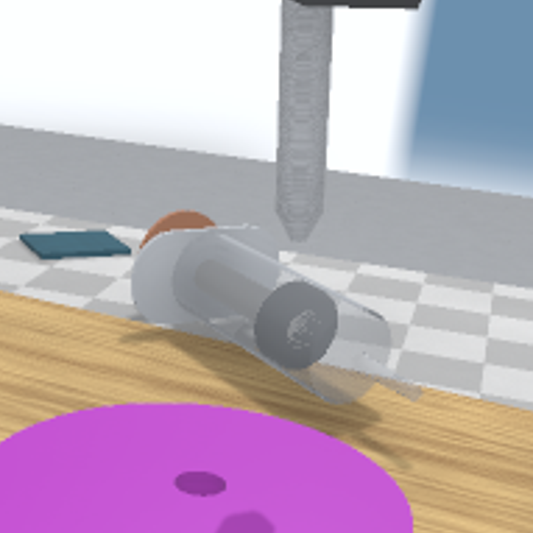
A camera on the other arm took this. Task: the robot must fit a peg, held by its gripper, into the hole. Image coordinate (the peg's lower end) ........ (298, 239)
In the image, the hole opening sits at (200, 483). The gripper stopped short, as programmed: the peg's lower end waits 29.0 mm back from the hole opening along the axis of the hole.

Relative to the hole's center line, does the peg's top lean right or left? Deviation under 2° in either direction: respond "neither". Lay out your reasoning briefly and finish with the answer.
Leading end at (298, 239)
20 mm back along its center line: (304, 72)
If it were straight, that would be at (318, 73)
The difference has a component of 13.3 px left
At about 8.41 px/mm, that's 13.3 / 8.41 = 1.6 mm
Its top leans asin(1.6 / 20) = 5° that way, so its leading end points right
So: Left
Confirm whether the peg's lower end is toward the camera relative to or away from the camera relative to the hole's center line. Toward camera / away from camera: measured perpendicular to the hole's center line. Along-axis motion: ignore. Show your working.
Leading end at (298, 239), hole at (200, 483)
Gap along the axis ≈ 29.0 mm
Pushed straight in, it lands at (273, 444)
Its miss has a component of 46.4 px away from the camera
Scale that way ≈ 3.3 px/mm
Offset = 46.4 / 3.3 = 14.1 mm
So: Away
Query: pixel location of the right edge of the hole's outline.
(226, 486)
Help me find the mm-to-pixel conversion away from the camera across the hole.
3.6
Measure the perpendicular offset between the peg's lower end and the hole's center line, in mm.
16.9
